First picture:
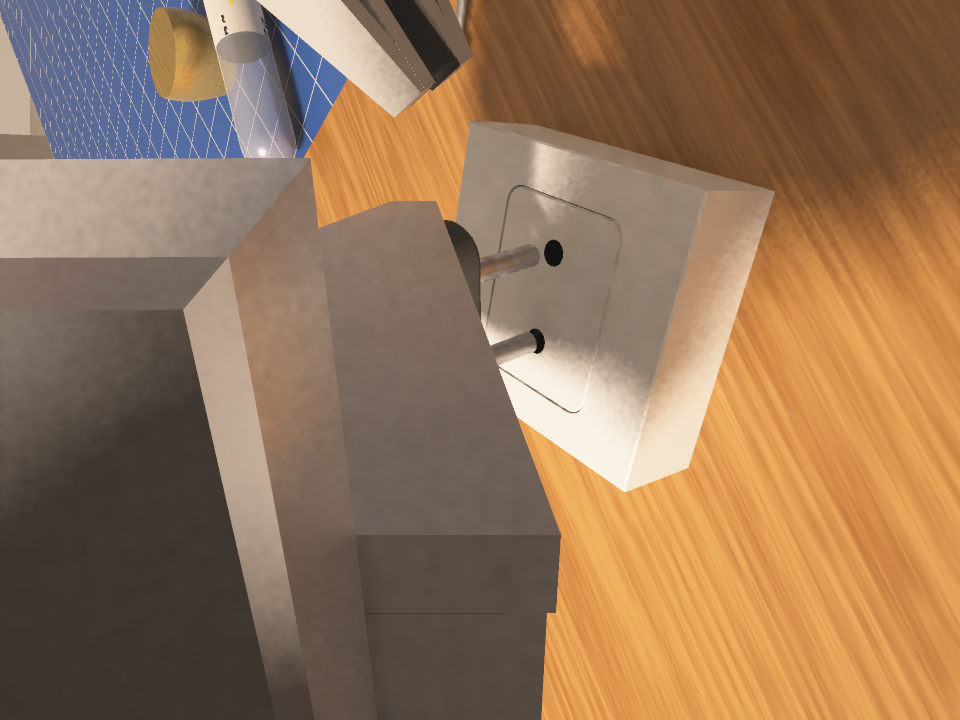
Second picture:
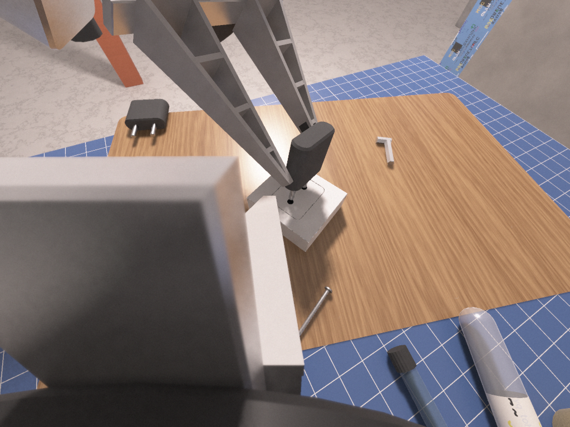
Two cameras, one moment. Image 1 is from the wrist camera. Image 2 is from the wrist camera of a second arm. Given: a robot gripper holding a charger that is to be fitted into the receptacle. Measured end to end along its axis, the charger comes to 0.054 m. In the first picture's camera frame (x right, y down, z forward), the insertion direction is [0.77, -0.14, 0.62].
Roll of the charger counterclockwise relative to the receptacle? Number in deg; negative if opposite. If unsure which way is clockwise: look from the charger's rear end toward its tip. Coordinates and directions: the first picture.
1

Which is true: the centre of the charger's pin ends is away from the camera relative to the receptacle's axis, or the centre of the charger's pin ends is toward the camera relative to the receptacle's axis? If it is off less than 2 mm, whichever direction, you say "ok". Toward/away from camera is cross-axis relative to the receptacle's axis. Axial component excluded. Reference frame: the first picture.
ok

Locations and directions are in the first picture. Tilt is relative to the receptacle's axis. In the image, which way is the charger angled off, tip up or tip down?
Tip up

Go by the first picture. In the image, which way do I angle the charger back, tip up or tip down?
Tip down
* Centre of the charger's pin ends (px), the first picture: [532, 299]
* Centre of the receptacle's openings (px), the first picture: [544, 298]
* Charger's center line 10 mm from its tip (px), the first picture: [493, 312]
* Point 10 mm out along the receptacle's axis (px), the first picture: [507, 302]
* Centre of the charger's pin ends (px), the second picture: [297, 192]
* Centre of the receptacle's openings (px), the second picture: [297, 194]
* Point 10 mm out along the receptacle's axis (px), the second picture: [298, 187]
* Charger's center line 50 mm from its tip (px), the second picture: [313, 138]
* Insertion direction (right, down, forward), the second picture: [-0.04, 0.49, 0.87]
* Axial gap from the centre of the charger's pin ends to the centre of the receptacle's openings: 0.3 cm
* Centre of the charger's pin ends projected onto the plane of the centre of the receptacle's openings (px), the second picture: [297, 194]
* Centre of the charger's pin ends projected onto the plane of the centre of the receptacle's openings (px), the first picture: [544, 297]

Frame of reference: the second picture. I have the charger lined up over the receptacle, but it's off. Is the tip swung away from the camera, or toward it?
Toward the camera.
